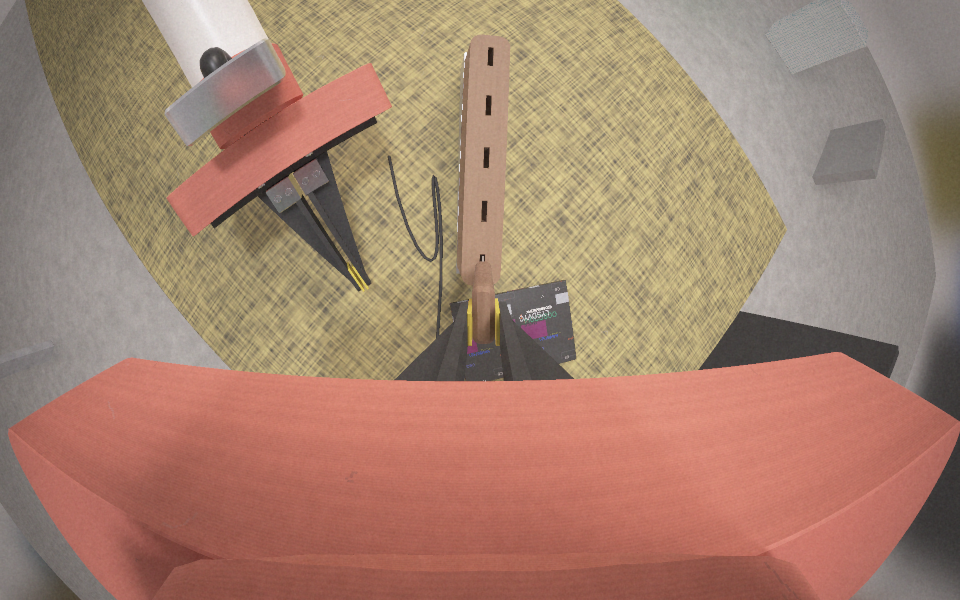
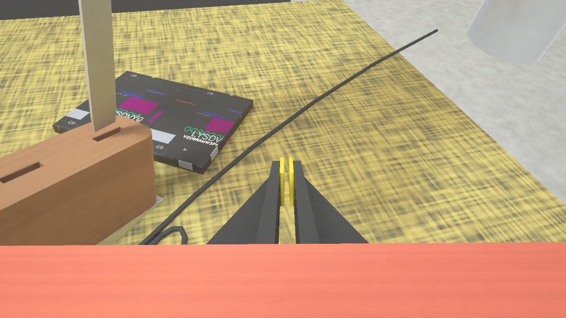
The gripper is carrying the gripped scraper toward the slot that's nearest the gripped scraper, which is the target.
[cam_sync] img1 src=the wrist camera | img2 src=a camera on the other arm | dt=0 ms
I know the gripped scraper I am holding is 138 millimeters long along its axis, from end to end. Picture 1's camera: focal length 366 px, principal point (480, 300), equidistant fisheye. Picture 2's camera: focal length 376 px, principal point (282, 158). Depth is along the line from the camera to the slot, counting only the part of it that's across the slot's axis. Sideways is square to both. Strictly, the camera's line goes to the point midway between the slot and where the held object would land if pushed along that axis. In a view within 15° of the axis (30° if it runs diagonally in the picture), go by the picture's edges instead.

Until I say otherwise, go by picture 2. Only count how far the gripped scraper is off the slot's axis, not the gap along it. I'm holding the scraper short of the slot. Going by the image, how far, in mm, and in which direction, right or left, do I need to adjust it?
1.4 mm, right
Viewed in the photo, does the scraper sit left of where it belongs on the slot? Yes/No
Yes
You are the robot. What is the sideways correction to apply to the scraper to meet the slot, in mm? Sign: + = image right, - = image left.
+1.4 mm
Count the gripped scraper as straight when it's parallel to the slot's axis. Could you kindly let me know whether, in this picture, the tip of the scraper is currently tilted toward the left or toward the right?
The tip is tilted toward the left.
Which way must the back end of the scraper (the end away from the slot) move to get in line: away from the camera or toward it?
Away from the camera
